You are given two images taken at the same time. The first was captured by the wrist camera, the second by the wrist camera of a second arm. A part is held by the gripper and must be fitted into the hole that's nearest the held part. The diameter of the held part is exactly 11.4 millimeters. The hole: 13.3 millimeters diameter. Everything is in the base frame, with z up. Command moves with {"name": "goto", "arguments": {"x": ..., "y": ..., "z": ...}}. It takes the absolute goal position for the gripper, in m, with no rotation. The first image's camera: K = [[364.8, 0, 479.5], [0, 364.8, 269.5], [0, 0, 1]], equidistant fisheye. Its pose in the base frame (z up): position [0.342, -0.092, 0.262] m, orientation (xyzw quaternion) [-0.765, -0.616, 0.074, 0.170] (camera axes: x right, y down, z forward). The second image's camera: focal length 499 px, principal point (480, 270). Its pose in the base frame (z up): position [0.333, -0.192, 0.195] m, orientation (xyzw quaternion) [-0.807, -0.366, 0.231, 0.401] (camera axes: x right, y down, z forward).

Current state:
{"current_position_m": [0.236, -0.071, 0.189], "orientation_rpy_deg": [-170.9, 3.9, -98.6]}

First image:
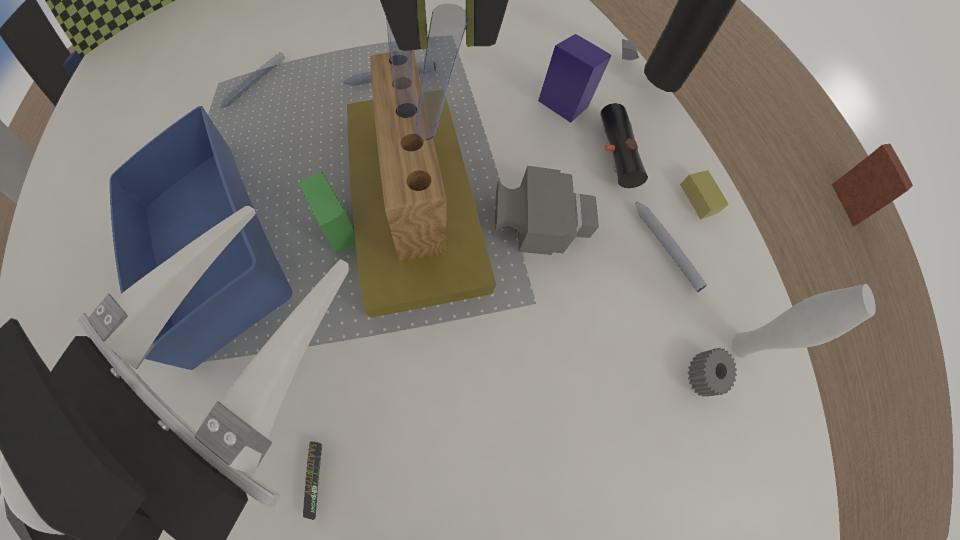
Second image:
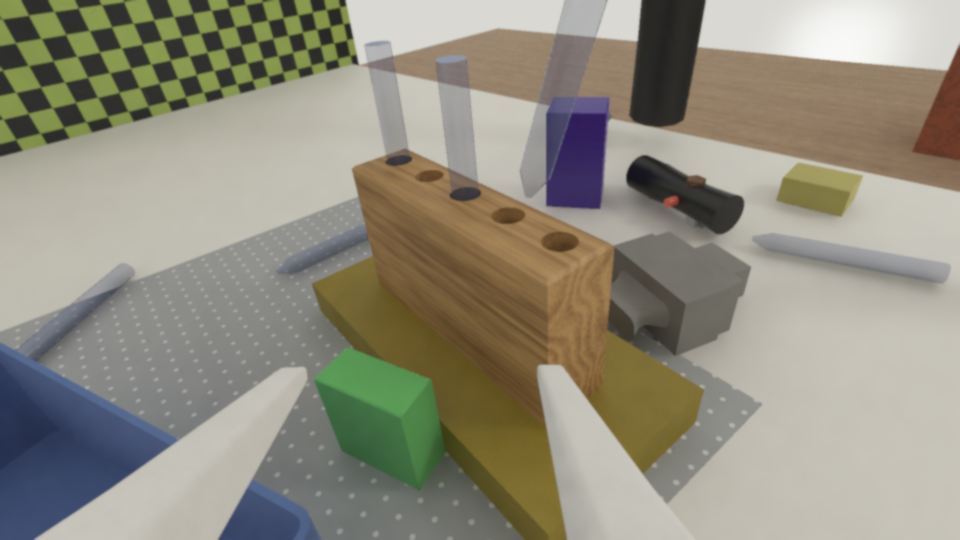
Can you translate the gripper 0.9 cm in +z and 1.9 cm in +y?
{"name": "goto", "arguments": {"x": 0.236, "y": -0.052, "z": 0.198}}
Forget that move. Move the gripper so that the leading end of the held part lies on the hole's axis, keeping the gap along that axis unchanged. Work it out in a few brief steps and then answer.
Now at [0.236, -0.071, 0.189]
Move by [-0.005, -0.006, 0.000]
x: 0.236 - 0.005 = 0.231
y: -0.071 - 0.006 = -0.077
z: 0.189 + 0.000 = 0.189
Answer: {"name": "goto", "arguments": {"x": 0.231, "y": -0.077, "z": 0.189}}
